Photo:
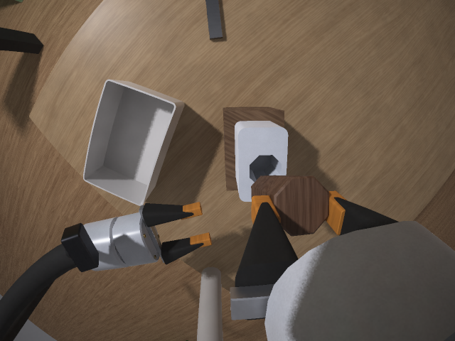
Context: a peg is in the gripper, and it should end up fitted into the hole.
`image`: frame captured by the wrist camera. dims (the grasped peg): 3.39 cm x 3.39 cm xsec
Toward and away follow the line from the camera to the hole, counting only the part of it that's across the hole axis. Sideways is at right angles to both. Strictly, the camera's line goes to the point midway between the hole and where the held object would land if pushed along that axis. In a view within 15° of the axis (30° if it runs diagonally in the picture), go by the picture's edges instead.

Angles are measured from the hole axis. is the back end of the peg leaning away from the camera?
no

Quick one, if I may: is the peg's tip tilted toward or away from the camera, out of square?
Away

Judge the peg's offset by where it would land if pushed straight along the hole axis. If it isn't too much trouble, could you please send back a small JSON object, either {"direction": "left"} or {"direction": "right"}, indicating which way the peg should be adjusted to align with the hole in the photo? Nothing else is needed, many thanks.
{"direction": "right"}

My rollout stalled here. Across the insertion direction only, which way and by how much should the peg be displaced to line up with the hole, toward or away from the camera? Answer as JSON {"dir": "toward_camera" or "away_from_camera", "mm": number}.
{"dir": "toward_camera", "mm": 12.3}

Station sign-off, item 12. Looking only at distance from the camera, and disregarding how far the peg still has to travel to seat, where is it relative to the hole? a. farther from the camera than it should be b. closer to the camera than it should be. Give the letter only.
a

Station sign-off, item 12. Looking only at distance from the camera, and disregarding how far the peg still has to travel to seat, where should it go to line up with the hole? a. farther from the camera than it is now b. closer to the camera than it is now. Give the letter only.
b

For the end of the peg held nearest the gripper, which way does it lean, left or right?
right

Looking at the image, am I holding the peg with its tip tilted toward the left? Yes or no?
Yes
